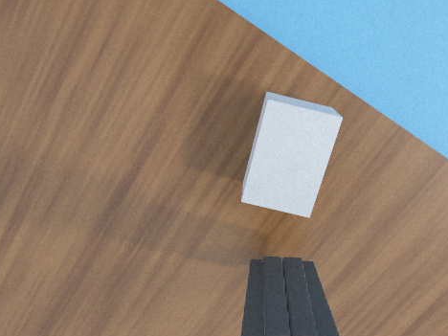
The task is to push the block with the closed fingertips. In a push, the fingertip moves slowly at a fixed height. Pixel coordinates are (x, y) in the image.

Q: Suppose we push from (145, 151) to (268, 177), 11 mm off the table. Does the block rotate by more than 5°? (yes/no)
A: yes
